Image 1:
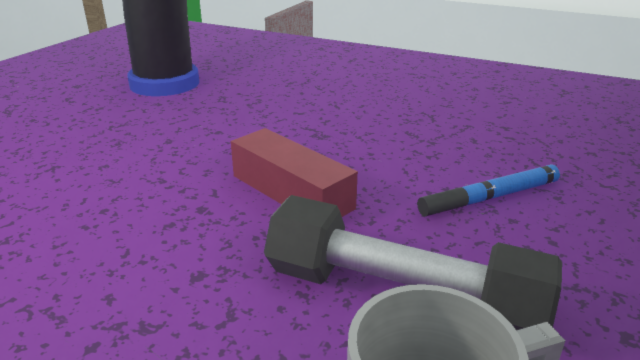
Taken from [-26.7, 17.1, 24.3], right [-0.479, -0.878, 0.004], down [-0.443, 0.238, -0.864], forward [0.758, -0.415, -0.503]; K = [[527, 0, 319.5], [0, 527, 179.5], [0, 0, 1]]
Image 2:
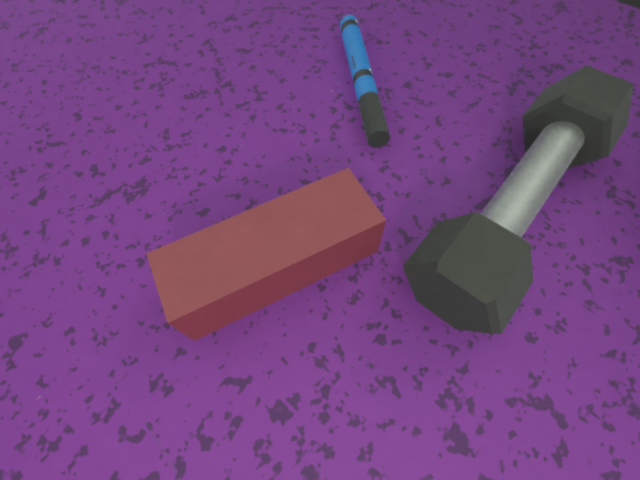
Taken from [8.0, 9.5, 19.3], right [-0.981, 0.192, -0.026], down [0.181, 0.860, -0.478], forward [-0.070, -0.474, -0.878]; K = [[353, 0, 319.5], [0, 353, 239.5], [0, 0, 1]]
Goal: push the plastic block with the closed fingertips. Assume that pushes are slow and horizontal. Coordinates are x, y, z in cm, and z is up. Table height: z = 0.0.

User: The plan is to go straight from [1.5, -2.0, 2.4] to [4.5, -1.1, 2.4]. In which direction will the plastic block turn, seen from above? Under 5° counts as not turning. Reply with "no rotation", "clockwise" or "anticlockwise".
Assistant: no rotation

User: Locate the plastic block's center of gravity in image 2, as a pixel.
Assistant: [273, 252]
